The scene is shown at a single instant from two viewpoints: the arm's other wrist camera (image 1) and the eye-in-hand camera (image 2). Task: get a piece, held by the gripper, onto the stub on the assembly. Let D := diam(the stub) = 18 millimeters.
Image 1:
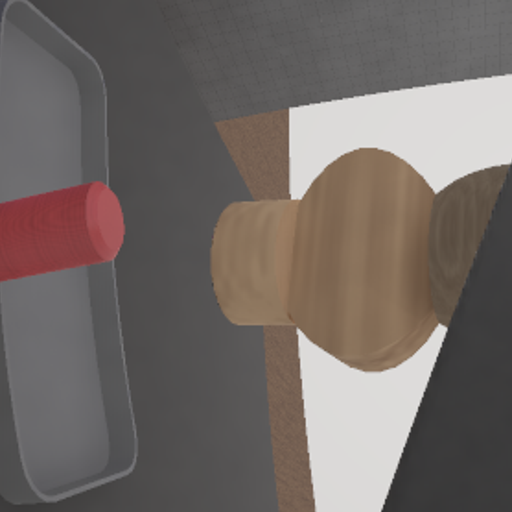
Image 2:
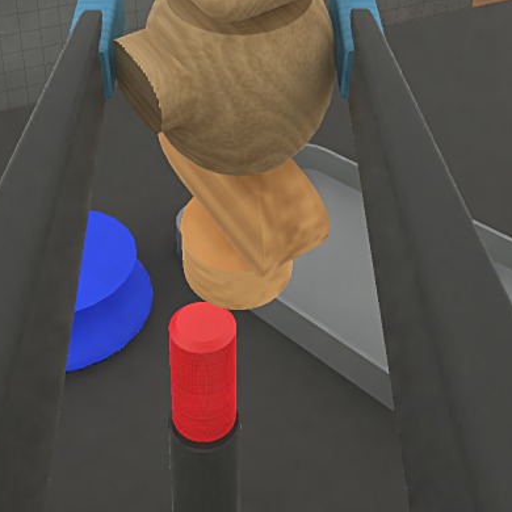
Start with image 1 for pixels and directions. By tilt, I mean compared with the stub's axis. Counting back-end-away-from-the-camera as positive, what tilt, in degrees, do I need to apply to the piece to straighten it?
11 degrees

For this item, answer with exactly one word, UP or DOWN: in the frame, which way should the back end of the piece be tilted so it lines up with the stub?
UP

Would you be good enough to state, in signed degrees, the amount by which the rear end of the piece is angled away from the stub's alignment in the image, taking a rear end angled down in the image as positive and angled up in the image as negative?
+7°

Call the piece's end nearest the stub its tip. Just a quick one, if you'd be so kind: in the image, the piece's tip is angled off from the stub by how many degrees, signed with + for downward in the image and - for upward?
-7°

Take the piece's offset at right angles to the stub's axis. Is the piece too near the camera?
Yes

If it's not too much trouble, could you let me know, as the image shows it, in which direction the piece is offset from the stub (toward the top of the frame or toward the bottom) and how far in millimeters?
Toward the bottom of the frame, 14.1 mm
